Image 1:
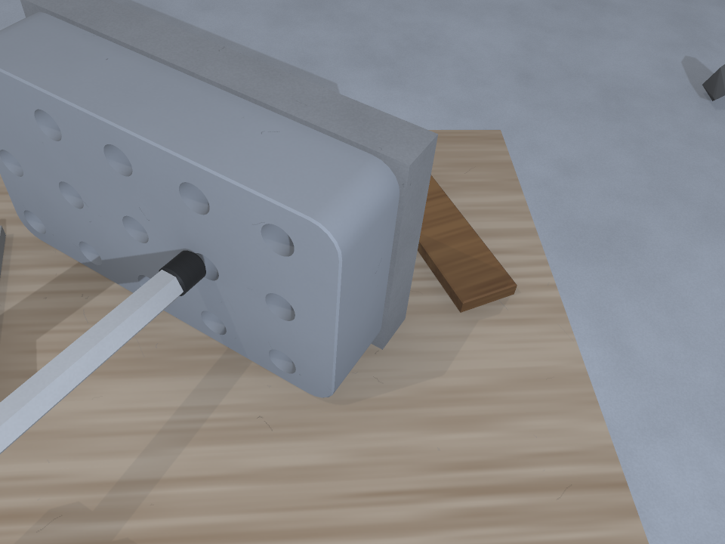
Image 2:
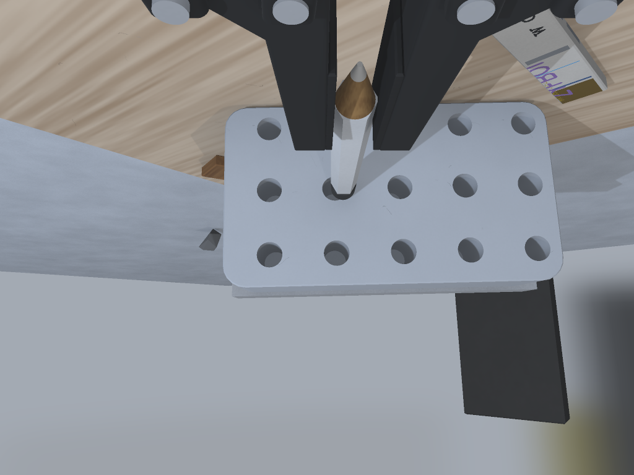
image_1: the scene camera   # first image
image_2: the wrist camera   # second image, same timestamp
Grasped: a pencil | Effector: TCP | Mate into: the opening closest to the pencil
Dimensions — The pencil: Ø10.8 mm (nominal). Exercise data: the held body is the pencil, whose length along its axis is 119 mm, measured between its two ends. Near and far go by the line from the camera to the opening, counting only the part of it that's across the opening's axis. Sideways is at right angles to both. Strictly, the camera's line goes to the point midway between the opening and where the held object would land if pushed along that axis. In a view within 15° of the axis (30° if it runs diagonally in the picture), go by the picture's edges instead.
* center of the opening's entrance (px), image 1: [204, 266]
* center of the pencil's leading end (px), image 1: [194, 262]
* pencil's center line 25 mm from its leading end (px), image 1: [140, 309]
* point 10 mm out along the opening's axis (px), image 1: [184, 286]
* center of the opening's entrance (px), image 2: [334, 188]
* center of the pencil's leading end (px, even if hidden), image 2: [342, 188]
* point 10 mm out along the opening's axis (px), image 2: [335, 181]
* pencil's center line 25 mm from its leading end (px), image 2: [344, 176]
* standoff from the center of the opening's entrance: 0.6 mm
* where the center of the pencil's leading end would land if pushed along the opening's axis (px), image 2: [342, 188]
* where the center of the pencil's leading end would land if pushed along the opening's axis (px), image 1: [195, 261]

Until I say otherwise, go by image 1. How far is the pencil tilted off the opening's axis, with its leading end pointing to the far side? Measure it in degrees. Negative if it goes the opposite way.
5

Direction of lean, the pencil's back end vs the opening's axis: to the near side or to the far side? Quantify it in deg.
5° to the near side

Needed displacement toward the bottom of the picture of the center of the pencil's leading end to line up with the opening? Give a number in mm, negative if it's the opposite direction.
3.2

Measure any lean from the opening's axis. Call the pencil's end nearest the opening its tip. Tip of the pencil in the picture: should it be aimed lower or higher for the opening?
higher

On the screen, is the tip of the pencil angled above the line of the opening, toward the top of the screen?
No

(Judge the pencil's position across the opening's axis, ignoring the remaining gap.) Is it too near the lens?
No
